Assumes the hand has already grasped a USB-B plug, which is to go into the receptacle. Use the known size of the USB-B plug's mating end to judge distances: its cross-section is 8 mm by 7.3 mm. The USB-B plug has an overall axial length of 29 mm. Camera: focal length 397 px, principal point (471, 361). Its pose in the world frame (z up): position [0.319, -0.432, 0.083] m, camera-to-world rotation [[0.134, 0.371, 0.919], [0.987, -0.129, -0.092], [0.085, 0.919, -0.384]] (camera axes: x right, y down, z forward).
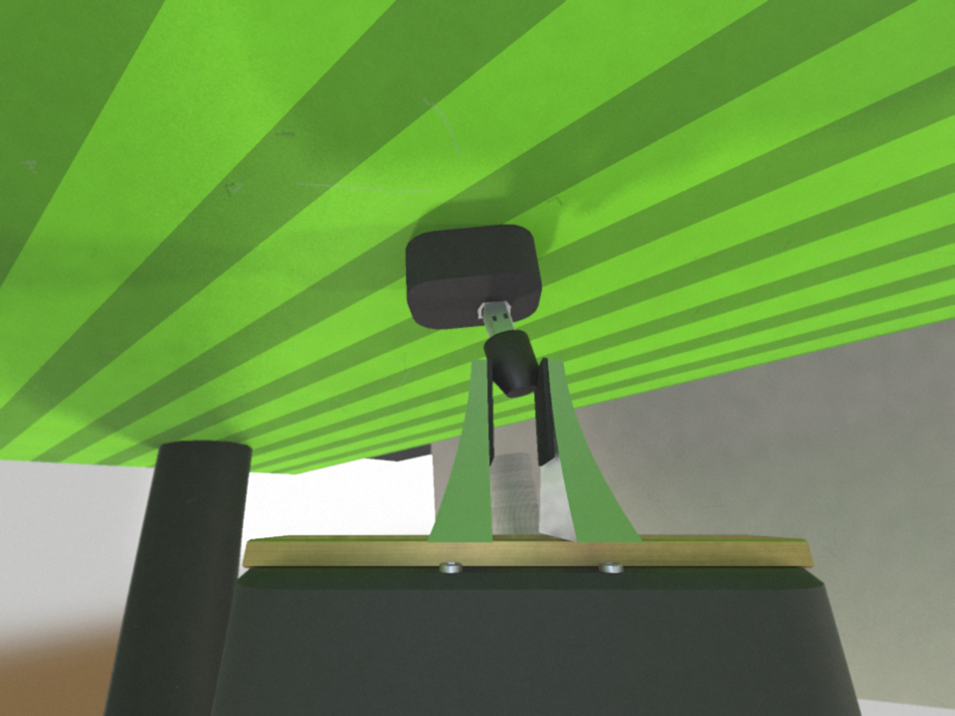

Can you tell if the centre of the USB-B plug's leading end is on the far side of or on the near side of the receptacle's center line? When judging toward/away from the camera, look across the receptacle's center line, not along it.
Near side
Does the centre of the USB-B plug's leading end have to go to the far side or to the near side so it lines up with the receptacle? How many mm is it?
Far side, 4.0 mm
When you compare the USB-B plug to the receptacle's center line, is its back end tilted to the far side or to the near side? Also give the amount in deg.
Near side, 2°
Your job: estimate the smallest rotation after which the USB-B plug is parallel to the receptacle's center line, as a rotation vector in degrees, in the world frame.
[9, 2, 0]
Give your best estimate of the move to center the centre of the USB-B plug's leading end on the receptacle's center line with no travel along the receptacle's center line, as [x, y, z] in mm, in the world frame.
[4.0, -0.3, 0.0]
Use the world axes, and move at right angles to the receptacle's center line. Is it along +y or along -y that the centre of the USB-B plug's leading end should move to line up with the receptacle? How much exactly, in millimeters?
-y, 0.3 mm
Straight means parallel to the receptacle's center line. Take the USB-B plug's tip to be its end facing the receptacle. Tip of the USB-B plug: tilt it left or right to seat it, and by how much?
Right by 9°
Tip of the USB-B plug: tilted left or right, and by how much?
Left by 9°
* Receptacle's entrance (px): (494, 309)
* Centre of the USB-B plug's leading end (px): (494, 308)
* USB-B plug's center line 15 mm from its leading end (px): (507, 349)
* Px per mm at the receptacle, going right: 3.0
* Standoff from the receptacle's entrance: 1.9 mm
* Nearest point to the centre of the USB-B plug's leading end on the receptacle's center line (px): (494, 314)
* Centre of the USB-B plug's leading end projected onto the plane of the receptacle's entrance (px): (494, 303)
